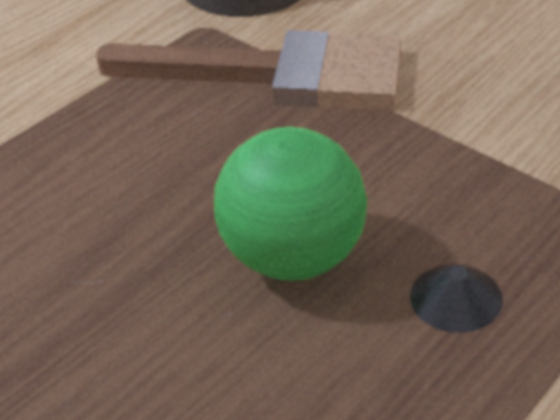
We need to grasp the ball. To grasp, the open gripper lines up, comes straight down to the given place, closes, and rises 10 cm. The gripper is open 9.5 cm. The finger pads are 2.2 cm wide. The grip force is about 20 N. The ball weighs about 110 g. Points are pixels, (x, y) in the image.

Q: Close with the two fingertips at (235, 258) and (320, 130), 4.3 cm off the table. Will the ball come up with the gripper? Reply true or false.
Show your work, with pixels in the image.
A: Way in: clear.
The fingers overlap it by 2.8 cm from their tips.
Width at the pads: 6.8 cm
Once gripped, the pads press on it about 10° from head-on.
Weight: about 110 g
Center of mass: (291, 204), 0.4 cm horizontally from the middle of where it's gripped
The pads can hold that.
Answer: true
